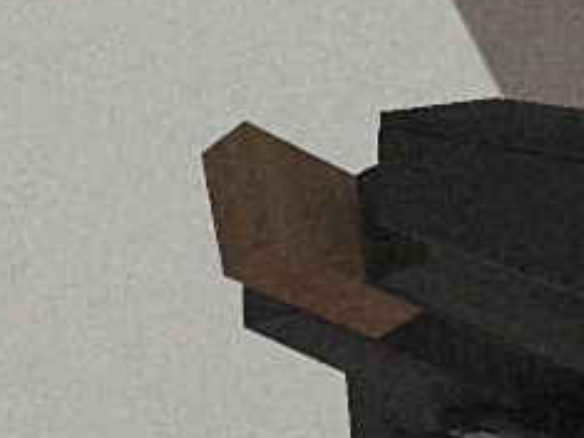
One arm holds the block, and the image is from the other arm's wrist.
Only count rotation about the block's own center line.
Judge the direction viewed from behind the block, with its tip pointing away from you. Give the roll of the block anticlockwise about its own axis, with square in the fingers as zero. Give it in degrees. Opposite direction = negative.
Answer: -11
